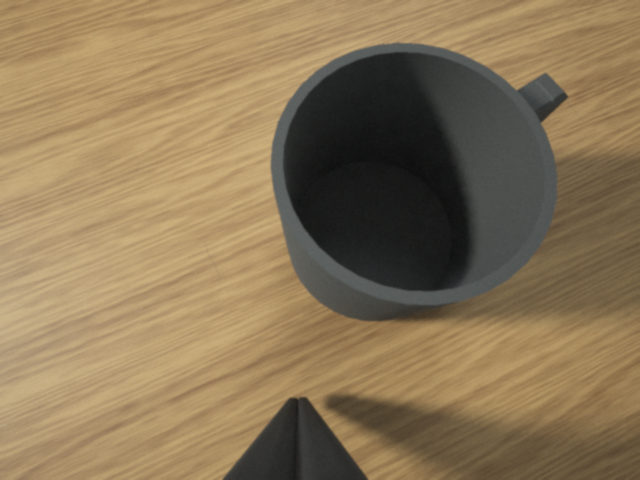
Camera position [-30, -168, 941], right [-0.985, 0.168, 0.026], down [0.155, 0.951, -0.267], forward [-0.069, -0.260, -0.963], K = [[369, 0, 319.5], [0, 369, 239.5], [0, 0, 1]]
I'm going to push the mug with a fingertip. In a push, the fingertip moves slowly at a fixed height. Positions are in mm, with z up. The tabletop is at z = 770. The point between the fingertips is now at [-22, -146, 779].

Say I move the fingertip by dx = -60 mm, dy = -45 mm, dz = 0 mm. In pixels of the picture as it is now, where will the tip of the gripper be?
[415, 270]

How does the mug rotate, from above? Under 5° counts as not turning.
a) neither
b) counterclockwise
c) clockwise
b

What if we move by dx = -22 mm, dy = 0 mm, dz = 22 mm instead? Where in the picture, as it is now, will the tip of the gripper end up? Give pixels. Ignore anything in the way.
[359, 400]
